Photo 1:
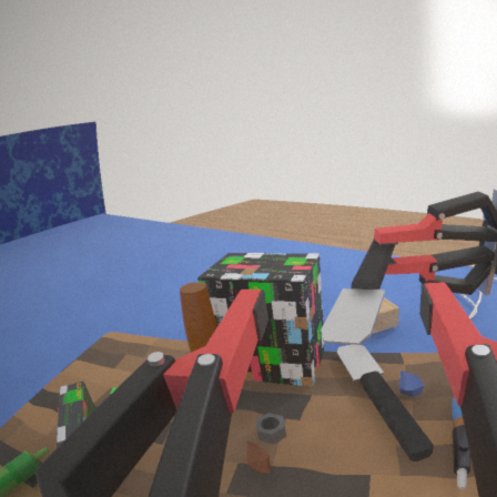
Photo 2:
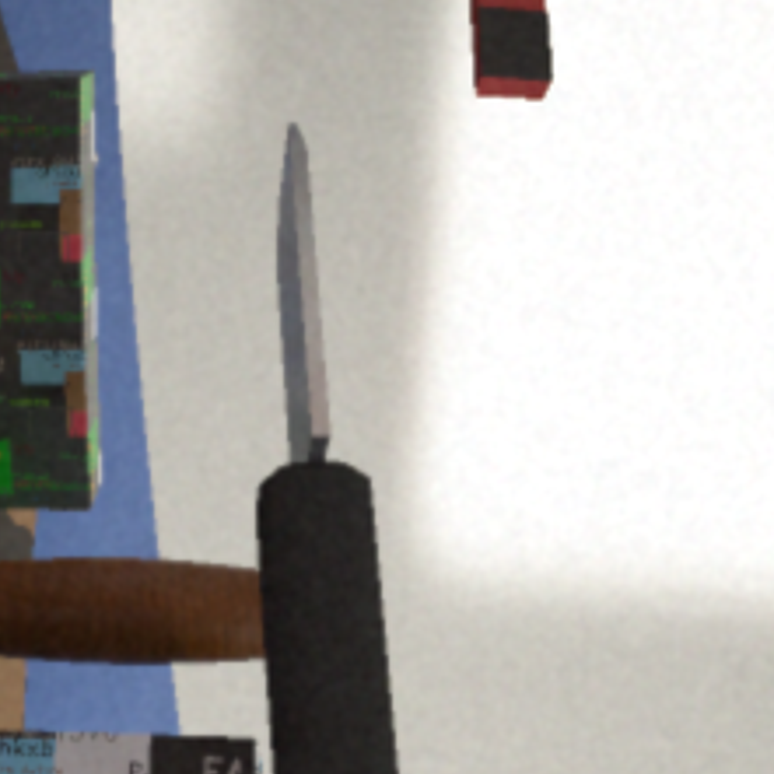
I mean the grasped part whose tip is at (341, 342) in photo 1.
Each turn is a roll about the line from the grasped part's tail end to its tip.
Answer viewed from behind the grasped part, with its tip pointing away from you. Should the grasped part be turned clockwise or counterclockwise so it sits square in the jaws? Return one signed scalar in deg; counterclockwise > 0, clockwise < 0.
+8
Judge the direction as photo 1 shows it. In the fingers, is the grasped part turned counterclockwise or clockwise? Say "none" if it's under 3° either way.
counterclockwise
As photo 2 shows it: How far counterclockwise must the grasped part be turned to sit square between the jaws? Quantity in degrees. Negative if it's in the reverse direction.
+8
